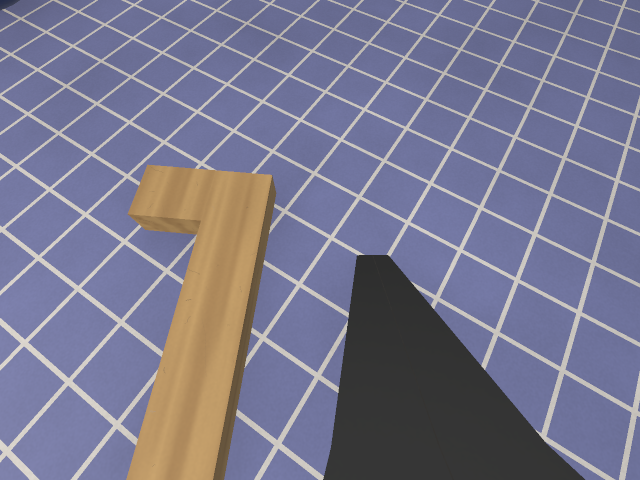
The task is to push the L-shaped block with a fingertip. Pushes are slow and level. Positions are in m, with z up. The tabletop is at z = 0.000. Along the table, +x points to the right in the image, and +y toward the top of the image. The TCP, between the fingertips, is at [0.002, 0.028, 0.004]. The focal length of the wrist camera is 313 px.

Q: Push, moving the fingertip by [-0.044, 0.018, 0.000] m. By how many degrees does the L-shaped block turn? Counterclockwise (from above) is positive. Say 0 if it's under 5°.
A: 17
